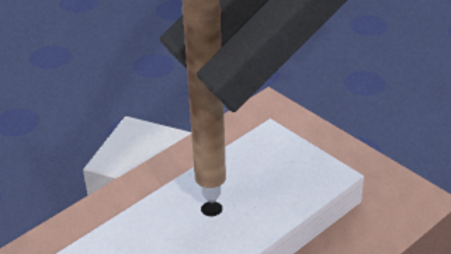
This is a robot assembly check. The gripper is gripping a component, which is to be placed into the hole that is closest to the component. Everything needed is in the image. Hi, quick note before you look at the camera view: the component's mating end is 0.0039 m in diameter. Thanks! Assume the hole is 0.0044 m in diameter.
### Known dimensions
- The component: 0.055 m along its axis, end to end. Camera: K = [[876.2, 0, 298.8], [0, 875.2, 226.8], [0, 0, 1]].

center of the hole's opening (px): [211, 208]
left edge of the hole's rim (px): [200, 209]
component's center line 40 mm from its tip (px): [202, 22]
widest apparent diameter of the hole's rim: 22 px
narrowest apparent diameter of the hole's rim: 15 px
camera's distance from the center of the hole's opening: 17.4 cm
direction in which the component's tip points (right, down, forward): [-0.03, 0.70, 0.71]
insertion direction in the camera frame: [-0.03, 0.70, 0.71]
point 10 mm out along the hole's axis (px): [209, 170]
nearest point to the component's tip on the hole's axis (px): [211, 199]
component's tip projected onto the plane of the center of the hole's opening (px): [212, 208]
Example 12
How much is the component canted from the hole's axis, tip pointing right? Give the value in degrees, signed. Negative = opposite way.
0
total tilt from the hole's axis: 0°
